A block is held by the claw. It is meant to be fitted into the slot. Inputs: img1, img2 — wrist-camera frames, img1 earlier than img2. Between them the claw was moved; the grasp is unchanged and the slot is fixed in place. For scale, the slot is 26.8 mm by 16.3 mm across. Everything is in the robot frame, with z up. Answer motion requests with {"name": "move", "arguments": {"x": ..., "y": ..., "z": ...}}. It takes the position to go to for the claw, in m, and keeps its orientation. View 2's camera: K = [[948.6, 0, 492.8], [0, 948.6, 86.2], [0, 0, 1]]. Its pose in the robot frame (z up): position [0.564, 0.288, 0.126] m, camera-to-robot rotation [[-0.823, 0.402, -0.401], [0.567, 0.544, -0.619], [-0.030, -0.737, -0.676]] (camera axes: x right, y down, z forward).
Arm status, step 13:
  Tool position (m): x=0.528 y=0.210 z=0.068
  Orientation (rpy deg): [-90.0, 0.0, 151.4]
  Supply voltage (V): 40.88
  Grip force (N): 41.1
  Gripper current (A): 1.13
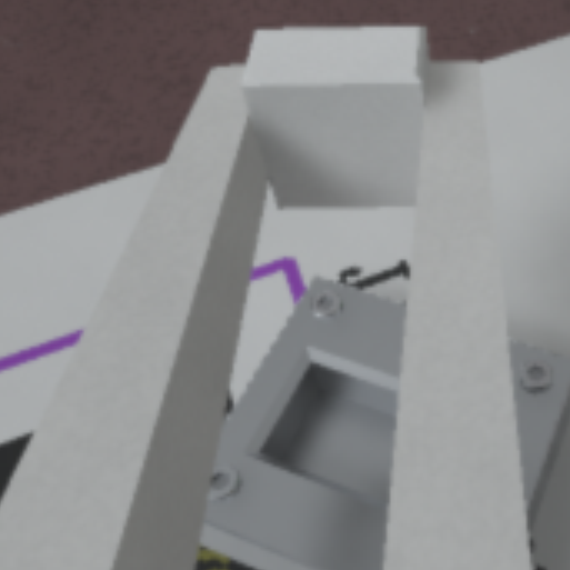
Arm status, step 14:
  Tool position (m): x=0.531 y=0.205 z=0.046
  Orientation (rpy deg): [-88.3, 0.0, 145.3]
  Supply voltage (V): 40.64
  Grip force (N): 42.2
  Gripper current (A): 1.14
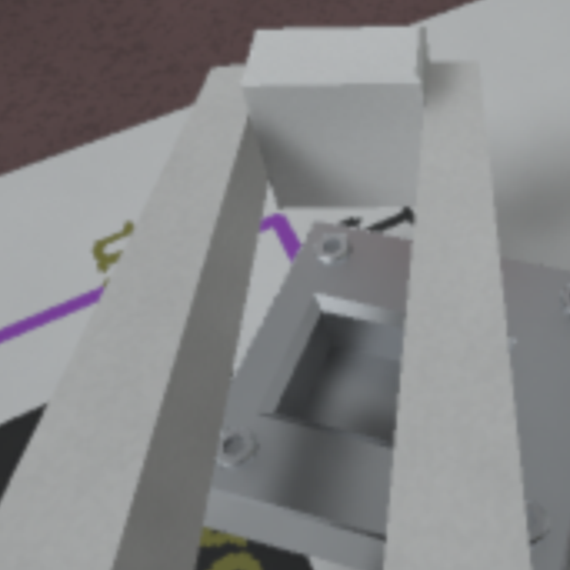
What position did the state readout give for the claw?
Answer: x=0.531 y=0.205 z=0.046
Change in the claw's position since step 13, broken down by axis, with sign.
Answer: x=0.003 y=-0.005 z=-0.022
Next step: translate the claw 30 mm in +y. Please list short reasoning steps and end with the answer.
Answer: Now at x=0.531 y=0.205 z=0.046
Move by x=0.000 y=0.030 z=0.000
x: 0.531 + 0.000 = 0.531
y: 0.205 + 0.030 = 0.235
z: 0.046 + 0.000 = 0.046
=> {"name": "move", "arguments": {"x": 0.531, "y": 0.235, "z": 0.046}}
